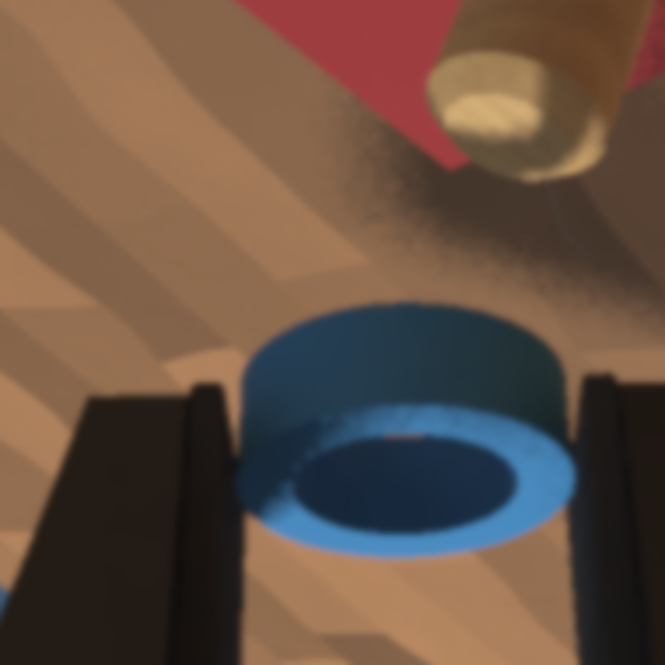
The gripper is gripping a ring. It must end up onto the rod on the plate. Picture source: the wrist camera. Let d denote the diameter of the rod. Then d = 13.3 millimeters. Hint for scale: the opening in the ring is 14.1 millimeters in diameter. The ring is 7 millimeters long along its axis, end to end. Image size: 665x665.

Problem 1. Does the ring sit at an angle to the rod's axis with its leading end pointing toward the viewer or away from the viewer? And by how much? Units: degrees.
away, 4°
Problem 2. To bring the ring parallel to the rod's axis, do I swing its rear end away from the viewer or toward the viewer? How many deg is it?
away, 4°
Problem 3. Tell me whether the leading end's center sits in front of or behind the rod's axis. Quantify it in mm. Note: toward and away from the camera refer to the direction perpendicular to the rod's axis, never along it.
behind, 1 mm
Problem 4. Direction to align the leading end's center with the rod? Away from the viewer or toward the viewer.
toward
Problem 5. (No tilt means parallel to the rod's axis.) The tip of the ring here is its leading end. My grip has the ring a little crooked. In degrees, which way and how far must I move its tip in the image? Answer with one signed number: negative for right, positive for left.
-20°
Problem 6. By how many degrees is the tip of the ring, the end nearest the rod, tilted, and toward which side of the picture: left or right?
20° to the left
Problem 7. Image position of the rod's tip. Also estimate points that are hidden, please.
(507, 137)
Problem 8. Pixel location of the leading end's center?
(403, 384)
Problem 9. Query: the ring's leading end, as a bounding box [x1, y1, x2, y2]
[240, 298, 565, 459]
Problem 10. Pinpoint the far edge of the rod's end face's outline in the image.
(494, 172)
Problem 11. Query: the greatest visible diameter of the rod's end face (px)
132 px
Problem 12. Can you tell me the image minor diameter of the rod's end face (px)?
76 px
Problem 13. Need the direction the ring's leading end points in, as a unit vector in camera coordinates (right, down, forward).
[-0.03, -0.80, 0.60]
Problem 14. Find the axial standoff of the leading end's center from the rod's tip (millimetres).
20 mm
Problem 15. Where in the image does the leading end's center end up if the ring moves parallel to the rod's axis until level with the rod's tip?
(494, 146)
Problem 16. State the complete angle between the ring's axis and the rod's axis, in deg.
20°
